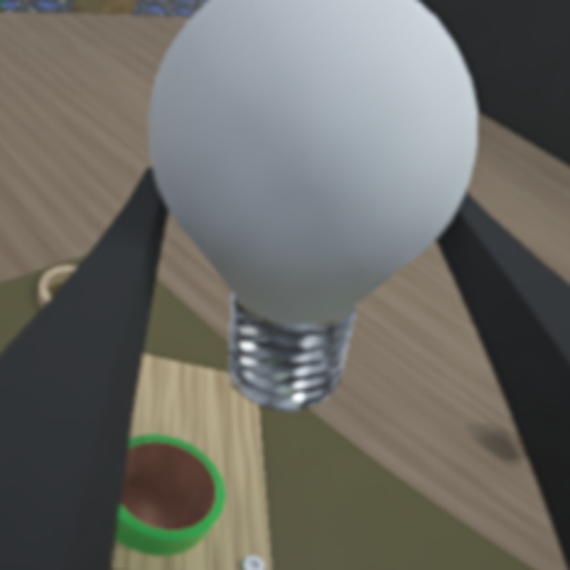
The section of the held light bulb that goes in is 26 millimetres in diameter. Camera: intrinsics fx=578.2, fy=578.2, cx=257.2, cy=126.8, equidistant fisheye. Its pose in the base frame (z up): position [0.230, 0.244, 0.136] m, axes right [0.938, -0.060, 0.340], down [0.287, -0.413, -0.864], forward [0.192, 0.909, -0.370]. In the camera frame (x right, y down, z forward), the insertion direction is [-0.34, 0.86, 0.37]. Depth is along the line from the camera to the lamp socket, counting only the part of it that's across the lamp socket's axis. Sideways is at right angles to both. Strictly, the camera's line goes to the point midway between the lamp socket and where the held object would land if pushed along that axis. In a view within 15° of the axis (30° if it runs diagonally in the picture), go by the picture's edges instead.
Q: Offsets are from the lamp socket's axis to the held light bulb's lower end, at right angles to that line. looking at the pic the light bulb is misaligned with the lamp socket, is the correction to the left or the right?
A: to the left
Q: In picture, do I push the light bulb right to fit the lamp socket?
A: No
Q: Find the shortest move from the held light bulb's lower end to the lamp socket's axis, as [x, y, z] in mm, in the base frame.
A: [-17.5, -11.2, 0.0]
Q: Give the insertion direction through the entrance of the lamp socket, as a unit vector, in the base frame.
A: [0.00, 0.00, -1.00]
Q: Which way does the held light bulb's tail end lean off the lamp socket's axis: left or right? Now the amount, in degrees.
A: left, 16 deg
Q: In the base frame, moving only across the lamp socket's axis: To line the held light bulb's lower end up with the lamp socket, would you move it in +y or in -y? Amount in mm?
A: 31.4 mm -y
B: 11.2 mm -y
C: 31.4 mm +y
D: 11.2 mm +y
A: B
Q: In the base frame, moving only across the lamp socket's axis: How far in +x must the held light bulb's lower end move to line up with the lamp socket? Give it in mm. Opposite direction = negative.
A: -17.5
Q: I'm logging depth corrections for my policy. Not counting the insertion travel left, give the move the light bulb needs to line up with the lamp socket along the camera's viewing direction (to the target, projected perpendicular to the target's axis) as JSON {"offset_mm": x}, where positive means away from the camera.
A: {"offset_mm": -17.3}
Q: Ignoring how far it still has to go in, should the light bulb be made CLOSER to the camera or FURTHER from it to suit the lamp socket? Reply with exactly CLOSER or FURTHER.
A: CLOSER
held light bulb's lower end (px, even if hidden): [285, 372]
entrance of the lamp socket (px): [165, 484]
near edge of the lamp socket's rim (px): [140, 521]
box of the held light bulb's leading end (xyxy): [232, 337, 336, 410]
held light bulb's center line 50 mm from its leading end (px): [307, 175]
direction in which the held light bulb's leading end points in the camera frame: [-0.06, 0.93, 0.37]
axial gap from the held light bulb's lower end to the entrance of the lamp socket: 38.6 mm
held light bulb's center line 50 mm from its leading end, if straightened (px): [384, 191]
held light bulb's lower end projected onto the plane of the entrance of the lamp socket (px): [231, 459]
